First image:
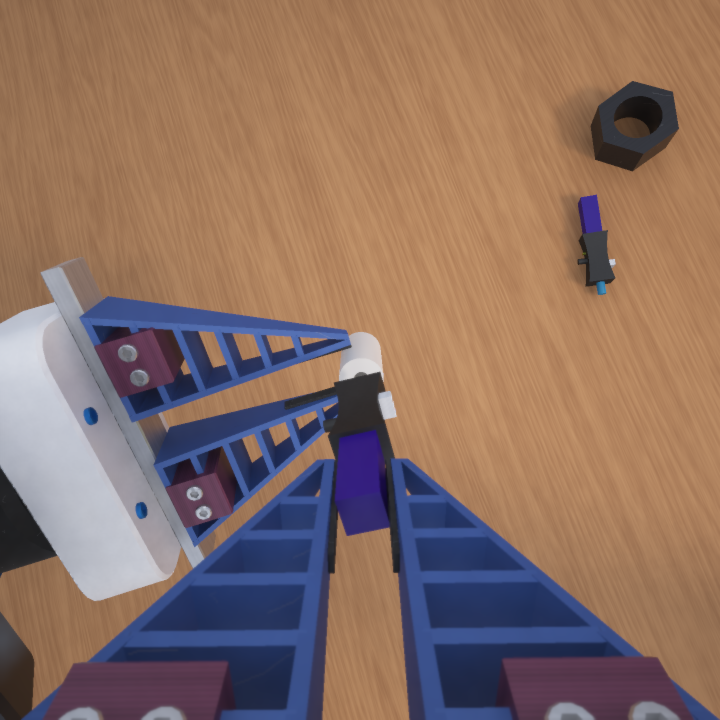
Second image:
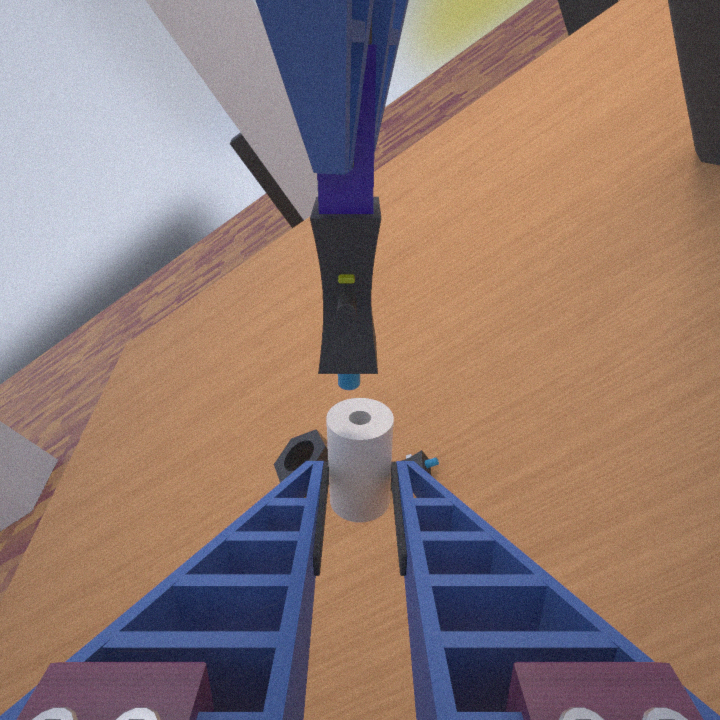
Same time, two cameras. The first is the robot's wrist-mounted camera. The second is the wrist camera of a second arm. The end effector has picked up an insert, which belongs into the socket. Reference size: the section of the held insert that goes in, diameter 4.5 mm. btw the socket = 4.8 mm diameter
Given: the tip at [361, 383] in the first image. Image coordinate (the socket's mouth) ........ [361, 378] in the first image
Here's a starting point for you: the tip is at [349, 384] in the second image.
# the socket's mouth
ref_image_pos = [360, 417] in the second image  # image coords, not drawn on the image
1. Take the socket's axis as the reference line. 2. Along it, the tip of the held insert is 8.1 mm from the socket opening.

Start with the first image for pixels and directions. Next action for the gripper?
Shift the insert 2 mm further from the camera. Then guide it straight in.
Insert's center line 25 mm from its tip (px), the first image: [362, 426]
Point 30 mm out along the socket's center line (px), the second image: [360, 284]
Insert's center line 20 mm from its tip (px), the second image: [347, 292]
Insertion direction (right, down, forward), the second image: [0.00, 0.85, 0.52]
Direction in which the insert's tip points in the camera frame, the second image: [0.00, 0.85, 0.52]
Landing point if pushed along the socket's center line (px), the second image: [349, 415]
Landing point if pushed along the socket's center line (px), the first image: [361, 372]
